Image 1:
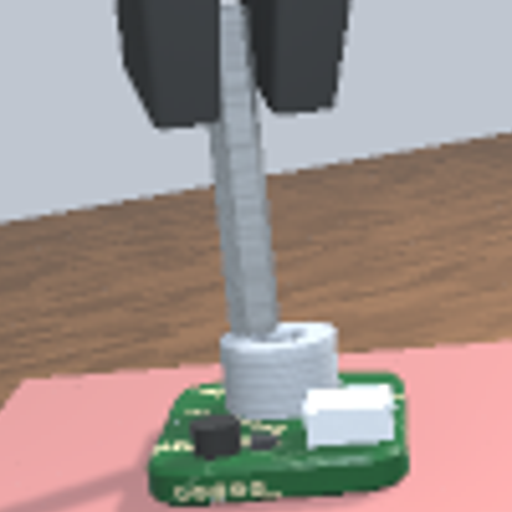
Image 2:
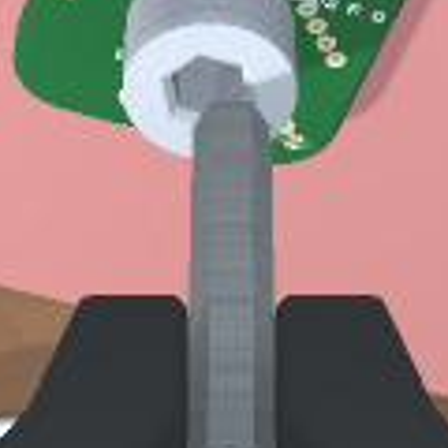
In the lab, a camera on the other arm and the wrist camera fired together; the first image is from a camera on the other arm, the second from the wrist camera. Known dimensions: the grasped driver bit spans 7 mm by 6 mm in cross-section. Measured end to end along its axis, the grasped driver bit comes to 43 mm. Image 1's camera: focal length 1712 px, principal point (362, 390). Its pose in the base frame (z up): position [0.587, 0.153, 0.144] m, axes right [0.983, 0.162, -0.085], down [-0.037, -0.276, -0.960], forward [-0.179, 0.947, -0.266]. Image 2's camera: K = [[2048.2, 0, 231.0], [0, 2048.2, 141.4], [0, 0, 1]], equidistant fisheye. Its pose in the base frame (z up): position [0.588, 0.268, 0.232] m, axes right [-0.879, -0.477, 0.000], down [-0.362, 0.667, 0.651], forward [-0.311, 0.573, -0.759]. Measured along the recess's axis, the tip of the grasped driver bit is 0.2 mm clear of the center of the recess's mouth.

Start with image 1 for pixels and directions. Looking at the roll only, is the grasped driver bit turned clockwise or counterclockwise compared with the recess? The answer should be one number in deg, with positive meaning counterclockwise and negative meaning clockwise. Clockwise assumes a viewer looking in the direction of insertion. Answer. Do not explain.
+20.0
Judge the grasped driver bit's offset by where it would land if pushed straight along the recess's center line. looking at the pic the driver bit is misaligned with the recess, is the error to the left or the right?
to the left
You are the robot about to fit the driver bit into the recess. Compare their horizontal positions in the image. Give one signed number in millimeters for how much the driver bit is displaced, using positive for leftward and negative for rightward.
+2.8 mm
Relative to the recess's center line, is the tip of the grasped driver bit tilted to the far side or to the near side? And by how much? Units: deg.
0.0 degrees
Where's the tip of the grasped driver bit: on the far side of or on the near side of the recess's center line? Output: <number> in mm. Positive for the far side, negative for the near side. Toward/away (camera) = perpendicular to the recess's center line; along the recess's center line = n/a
+2.9
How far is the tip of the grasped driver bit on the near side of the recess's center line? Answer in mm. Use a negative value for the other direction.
-2.9
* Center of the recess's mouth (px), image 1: (276, 335)
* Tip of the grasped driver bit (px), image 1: (255, 331)
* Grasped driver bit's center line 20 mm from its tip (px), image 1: (240, 184)
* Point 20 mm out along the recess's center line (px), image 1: (261, 186)
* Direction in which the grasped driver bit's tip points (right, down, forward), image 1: [0.08, 0.96, 0.27]
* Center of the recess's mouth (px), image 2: (209, 93)
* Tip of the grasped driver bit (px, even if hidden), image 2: (231, 124)
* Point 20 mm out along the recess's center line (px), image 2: (207, 249)
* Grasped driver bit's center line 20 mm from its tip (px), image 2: (231, 281)
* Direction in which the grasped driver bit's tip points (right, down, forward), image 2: [0.00, -0.65, 0.76]
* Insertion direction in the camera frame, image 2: [0.00, -0.65, 0.76]
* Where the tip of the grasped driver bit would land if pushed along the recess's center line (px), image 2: (231, 123)
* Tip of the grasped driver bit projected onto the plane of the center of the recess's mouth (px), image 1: (255, 332)
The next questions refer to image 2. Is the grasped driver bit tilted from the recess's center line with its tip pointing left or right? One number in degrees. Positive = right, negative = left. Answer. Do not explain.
0.0
